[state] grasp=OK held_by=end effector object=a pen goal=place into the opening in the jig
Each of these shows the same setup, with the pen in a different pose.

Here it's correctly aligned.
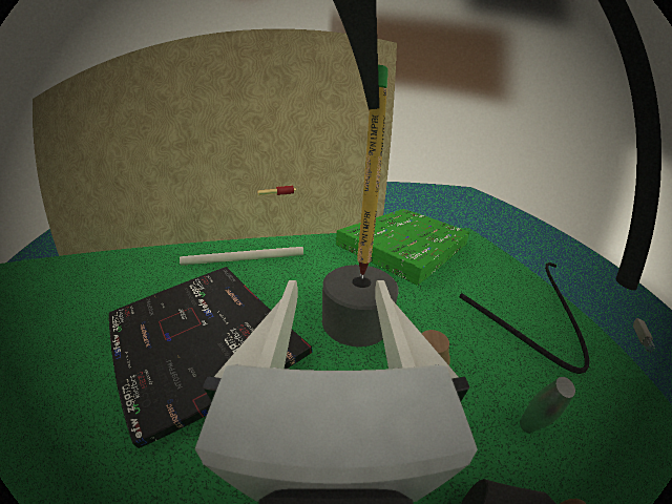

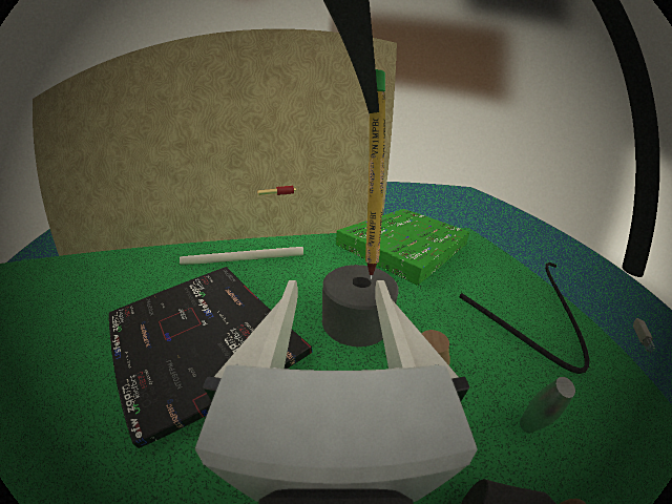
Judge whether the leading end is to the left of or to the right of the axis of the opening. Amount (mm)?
Right, 5.7 mm
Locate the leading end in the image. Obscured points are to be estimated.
(370, 278)
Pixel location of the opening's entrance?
(361, 281)
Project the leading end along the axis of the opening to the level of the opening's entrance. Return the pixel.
(370, 280)
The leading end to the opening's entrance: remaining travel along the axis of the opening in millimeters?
1.4 mm
